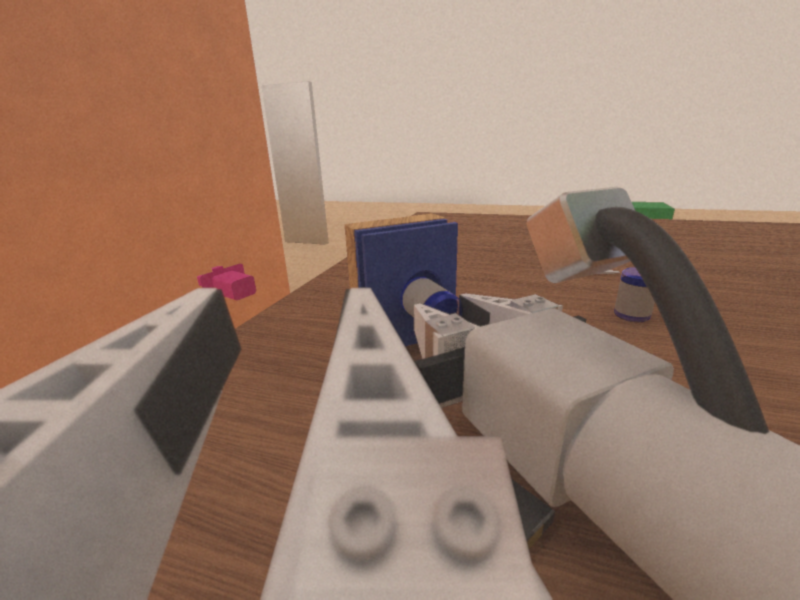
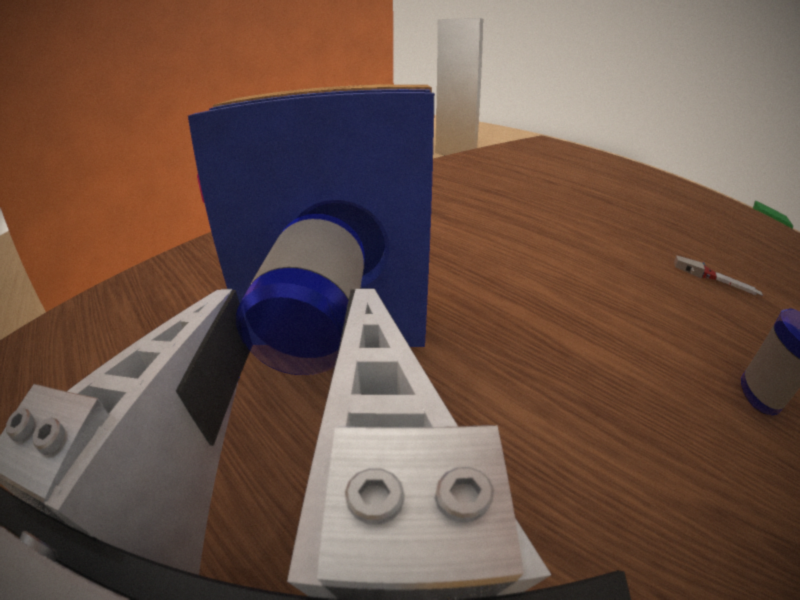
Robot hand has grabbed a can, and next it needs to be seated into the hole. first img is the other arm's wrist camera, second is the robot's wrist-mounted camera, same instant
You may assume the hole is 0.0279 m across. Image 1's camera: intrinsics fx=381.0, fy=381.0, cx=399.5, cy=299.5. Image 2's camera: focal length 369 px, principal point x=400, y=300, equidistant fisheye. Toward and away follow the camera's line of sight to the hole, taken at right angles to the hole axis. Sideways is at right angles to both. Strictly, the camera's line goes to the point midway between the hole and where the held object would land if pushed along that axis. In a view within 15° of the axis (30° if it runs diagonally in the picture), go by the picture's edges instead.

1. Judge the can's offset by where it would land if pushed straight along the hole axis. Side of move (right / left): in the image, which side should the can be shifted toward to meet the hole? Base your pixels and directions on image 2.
Right
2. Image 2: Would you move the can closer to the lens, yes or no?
Yes
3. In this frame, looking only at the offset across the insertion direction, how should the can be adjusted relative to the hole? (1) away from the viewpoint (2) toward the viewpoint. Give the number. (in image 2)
2
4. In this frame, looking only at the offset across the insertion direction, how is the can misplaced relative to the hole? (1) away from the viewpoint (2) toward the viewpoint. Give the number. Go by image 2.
1
